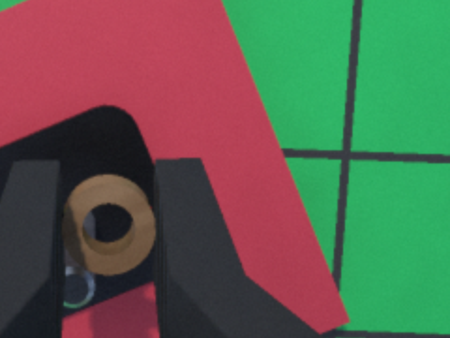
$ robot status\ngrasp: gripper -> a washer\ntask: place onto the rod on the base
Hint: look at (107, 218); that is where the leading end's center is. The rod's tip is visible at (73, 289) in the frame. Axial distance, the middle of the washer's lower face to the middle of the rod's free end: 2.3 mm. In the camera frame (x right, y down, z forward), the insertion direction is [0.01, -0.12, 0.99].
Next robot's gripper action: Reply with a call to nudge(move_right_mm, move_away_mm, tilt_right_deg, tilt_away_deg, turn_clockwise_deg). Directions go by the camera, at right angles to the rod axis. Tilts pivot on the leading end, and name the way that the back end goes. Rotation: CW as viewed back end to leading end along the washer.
nudge(-5.4, 12.9, -1, 0, 0)
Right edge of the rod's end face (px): (88, 289)
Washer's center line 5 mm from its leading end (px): (108, 226)
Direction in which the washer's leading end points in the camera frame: [0.00, -0.12, 0.99]
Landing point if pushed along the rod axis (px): (107, 214)
